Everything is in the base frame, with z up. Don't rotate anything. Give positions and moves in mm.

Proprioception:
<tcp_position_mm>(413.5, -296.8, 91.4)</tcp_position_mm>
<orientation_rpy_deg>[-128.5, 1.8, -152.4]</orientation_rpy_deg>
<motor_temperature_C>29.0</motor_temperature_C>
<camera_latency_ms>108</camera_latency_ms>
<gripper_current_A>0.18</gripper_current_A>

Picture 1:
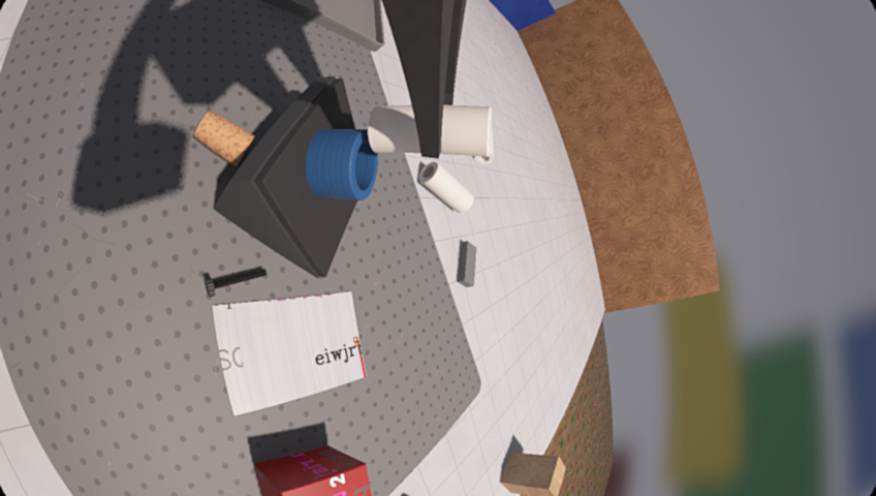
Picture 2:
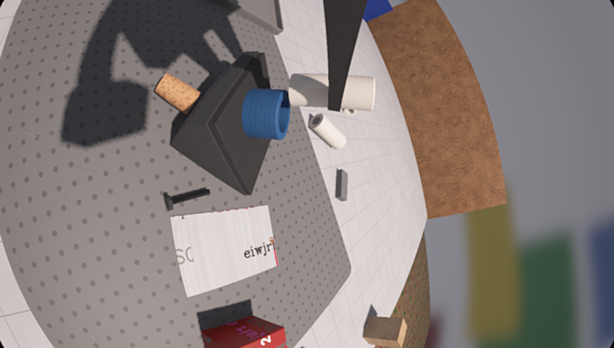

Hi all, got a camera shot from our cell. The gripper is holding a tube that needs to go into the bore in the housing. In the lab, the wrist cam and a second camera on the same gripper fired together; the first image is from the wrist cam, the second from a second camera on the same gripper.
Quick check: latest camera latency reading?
108 ms
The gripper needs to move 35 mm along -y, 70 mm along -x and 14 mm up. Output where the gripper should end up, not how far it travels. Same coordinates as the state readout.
(343.5, -331.8, 105.4)
